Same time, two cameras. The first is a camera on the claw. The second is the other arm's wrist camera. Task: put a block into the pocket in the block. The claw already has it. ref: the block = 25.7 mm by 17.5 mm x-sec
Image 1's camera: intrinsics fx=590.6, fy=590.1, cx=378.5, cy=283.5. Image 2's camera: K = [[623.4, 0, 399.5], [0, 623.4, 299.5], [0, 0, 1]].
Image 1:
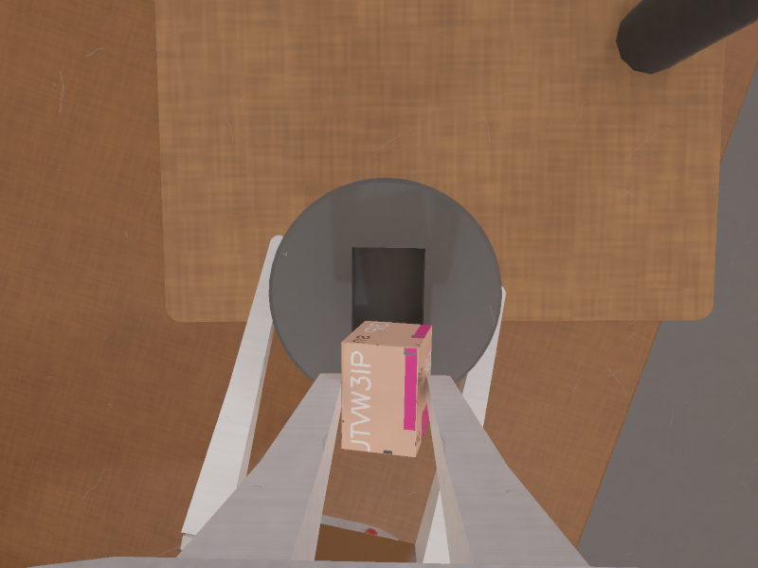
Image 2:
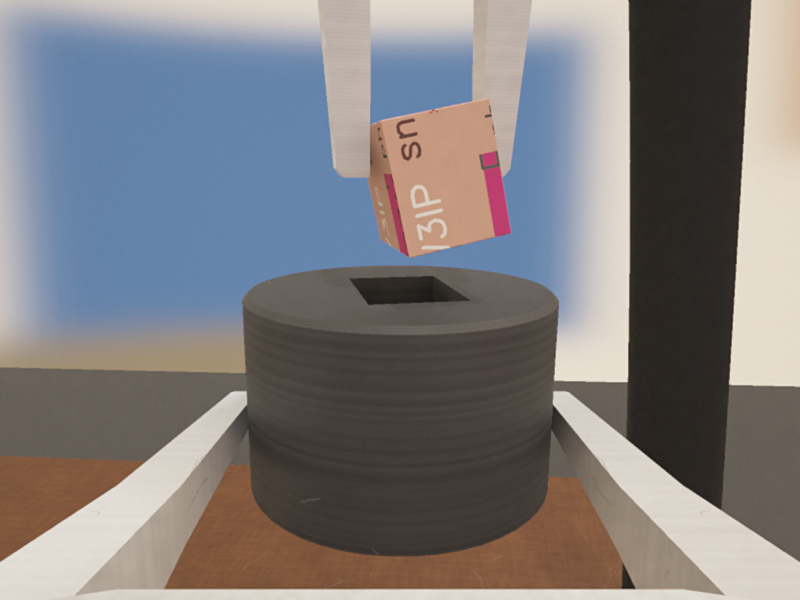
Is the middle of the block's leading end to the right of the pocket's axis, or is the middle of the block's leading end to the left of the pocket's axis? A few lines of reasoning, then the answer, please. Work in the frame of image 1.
Leading end at (397, 370), pocket at (387, 298)
Gap along the axis ≈ 12.6 mm
Pushed straight in, it lands at (396, 356)
Its miss has a component of 9.1 px right
Scale that way ≈ 3.58 px/mm
Offset = 9.1 / 3.58 = 2.5 mm
Answer: Right

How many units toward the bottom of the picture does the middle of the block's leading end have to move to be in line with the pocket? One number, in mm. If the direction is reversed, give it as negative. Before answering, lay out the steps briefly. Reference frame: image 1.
Leading end at (397, 370), pocket at (387, 298)
Gap along the axis ≈ 12.6 mm
Pushed straight in, it lands at (396, 356)
Its miss has a component of 58.0 px toward the bottom of the picture
Scale that way ≈ 3.47 px/mm
Offset = 58.0 / 3.47 = 16.7 mm
Answer: -16.7

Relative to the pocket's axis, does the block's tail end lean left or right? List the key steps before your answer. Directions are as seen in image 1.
Leading end at (397, 370)
20 mm back along its center line: (380, 397)
If it were straight, that would be at (398, 398)
The difference has a component of 18.6 px left
At about 4.39 px/mm, that's 18.6 / 4.39 = 4.2 mm
Its tail end leans asin(4.2 / 20) = 12° that way, so its leading end points right
Answer: Left
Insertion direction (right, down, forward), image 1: [0.02, -0.18, 0.98]
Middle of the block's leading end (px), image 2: (439, 237)
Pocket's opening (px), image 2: (404, 288)
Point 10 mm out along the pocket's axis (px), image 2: (405, 241)
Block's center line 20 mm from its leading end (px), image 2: (418, 125)
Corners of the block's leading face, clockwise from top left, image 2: (380, 240), (463, 220), (511, 233), (409, 258)
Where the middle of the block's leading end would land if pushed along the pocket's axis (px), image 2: (438, 305)

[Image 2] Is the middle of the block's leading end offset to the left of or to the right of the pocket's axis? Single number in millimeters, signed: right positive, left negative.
6.7
